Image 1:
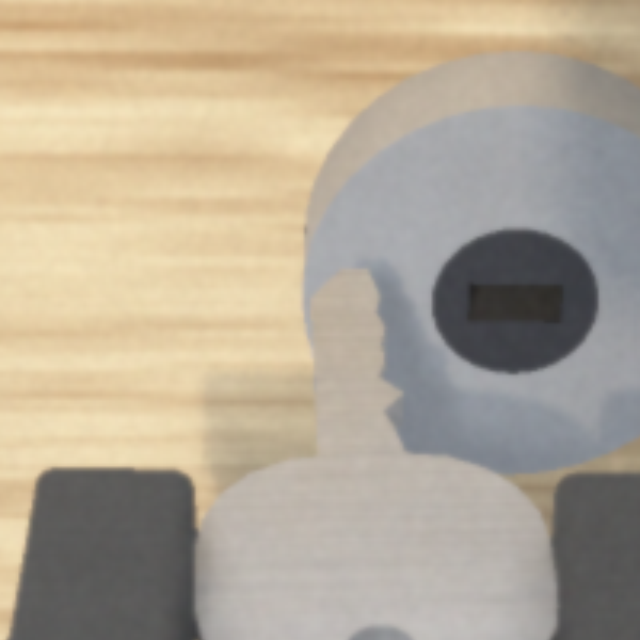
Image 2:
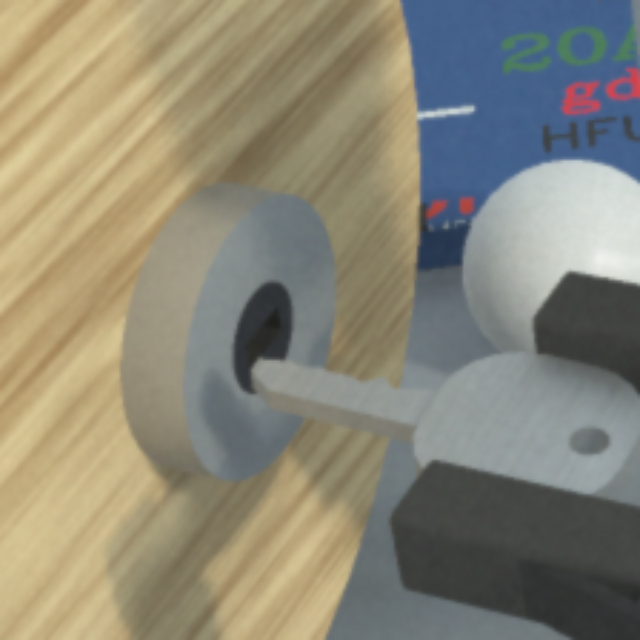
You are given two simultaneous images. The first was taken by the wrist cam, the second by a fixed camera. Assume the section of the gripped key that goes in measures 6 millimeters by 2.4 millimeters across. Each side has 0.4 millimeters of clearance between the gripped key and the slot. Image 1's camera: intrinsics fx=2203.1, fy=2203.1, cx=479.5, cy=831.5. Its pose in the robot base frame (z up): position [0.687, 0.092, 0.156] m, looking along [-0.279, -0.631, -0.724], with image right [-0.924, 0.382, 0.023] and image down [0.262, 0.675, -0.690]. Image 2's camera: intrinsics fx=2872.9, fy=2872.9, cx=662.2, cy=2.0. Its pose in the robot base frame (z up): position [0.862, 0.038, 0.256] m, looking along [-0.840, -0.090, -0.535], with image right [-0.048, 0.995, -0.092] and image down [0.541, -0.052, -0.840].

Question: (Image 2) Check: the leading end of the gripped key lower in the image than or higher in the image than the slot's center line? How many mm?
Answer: 3.7 mm lower

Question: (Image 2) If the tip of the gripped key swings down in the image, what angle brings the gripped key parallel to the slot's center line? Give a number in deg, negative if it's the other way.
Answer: 1

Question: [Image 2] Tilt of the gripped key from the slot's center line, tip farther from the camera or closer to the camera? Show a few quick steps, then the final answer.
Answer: If it were straight, the gripped key would be seen about 61° from end-on
It's seen about 66° from end-on
Its rear end leans 66 - 61 = 5° farther from the camera, so its tip points closer to the camera
=> closer

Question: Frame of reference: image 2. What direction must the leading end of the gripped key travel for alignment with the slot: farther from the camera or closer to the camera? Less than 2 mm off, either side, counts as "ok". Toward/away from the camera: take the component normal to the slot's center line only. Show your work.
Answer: Image 2: tip at x=256, y=373, slot at x=263, y=337
Image 1: tip at x=354, y=284, slot at x=515, y=302
Let g be the gap along the axis, d the offset away from image 2's camera, and s the offset downward in image 2
s ≈ 3.7 mm
In image 2 it looks 0.2 mm out along the axis: 0.88 g + 0.48 d = 0.2
In image 1 it looks -10.7 mm across the axis (right is positive): 0.64 d - 0.77 s = -10.7
Solving: g = 6.9 mm, d = -12.3 mm
=> farther
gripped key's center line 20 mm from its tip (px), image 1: x=368, y=483
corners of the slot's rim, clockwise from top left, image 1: x=468, y=283, x=563, y=283, x=561, y=322, x=467, y=321
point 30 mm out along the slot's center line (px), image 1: x=536, y=572
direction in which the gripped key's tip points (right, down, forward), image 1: [-0.08, -0.77, 0.63]
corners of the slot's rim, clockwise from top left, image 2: x=276, y=306, x=281, y=329, x=249, y=369, x=244, y=345
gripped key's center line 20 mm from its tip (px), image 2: x=439, y=418
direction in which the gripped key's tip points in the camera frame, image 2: [-0.94, -0.18, 0.30]
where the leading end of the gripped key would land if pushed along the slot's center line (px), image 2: x=197, y=360
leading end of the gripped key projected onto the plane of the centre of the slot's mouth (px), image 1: x=355, y=228
